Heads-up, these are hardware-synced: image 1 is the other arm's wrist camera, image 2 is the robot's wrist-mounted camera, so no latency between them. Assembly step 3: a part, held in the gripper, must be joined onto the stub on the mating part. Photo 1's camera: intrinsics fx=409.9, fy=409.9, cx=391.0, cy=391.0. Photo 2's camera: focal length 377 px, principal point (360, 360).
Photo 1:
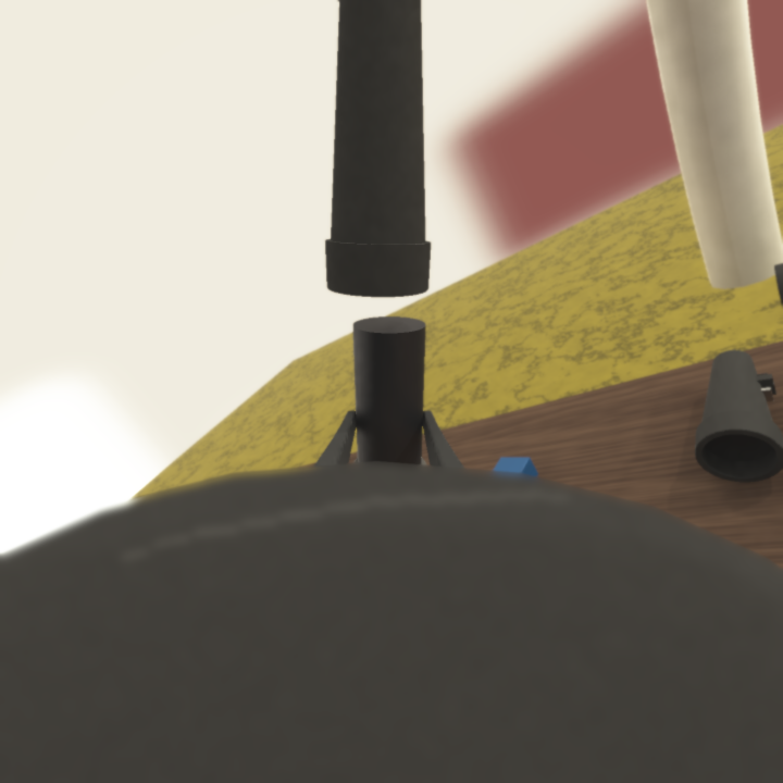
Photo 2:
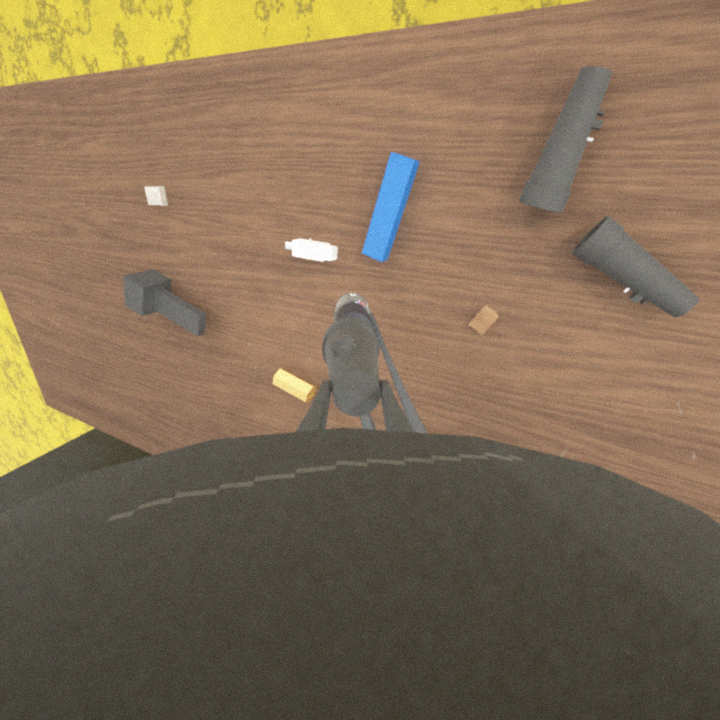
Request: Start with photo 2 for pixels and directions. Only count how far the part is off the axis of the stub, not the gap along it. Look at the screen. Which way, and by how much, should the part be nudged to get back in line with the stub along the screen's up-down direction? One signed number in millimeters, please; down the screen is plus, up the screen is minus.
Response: -4.3 mm
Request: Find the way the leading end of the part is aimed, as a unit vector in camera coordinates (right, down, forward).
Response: [-0.05, -0.27, 0.96]
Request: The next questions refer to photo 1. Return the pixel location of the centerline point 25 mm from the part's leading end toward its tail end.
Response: (378, 195)
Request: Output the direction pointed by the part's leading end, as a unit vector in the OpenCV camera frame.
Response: [-0.02, 0.92, 0.40]
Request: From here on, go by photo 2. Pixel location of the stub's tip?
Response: (353, 332)
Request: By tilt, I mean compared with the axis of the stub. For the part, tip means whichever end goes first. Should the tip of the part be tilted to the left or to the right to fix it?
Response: The tip should be tilted to the right.
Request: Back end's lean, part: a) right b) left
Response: a
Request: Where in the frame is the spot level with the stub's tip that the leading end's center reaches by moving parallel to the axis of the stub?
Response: (350, 339)
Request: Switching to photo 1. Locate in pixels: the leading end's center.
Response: (378, 288)
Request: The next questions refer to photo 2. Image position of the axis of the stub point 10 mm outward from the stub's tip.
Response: (353, 335)
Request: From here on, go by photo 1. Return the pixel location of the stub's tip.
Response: (389, 324)
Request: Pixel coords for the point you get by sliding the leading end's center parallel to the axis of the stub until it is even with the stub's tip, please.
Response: (378, 326)
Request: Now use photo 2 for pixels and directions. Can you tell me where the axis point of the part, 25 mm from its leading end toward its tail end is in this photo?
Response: (351, 355)
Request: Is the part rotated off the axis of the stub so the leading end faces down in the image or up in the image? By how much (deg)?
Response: 0.5° up
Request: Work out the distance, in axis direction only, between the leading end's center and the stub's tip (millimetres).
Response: 11.7
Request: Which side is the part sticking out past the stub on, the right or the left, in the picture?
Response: left
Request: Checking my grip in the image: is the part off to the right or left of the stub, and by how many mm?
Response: Left, 1.9 mm
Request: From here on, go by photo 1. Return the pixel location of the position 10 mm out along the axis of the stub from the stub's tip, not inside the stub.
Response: (389, 292)
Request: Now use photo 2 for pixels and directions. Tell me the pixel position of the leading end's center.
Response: (350, 343)
